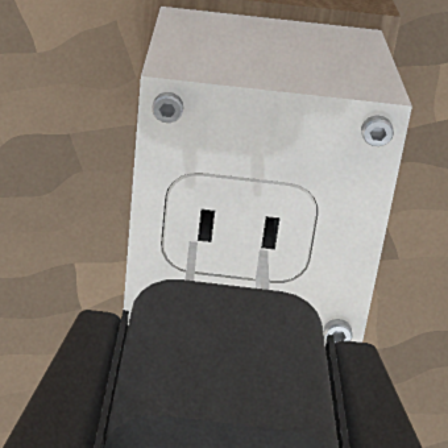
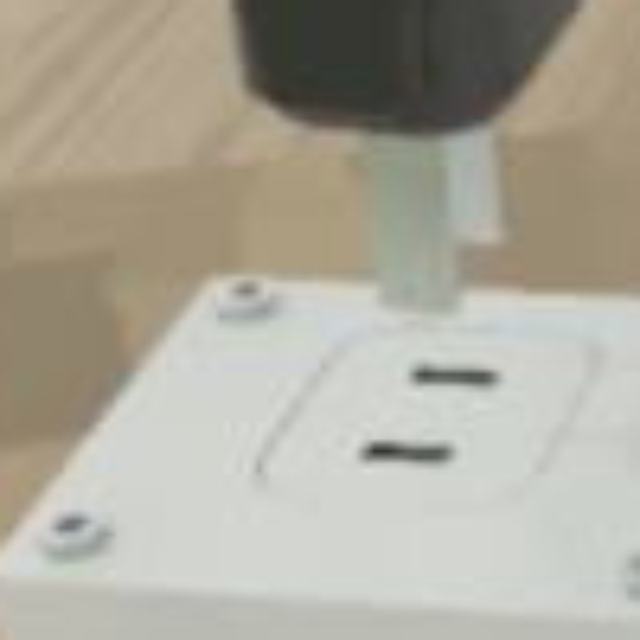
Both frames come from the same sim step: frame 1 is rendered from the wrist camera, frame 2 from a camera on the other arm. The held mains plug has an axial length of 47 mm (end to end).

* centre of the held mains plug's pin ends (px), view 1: (226, 259)
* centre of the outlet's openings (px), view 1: (238, 229)
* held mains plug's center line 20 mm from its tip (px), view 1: (223, 342)
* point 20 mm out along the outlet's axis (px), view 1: (236, 305)
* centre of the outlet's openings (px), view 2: (431, 414)
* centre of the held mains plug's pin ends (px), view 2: (445, 274)
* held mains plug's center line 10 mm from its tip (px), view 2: (431, 158)
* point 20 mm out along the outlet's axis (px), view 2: (393, 187)
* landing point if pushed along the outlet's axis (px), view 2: (466, 402)
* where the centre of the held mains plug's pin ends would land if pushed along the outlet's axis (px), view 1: (228, 218)
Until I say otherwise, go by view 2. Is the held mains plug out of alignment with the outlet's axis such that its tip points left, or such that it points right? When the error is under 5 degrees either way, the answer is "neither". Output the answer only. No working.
neither
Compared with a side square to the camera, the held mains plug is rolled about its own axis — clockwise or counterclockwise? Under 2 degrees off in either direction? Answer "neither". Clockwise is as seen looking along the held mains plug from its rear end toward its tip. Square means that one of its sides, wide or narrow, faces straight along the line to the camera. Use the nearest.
clockwise
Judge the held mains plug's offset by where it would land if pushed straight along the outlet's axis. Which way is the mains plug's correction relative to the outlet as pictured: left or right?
Left
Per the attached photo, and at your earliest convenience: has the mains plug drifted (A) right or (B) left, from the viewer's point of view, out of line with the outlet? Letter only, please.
A
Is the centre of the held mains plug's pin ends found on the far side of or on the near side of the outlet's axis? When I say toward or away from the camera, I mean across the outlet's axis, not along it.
far side
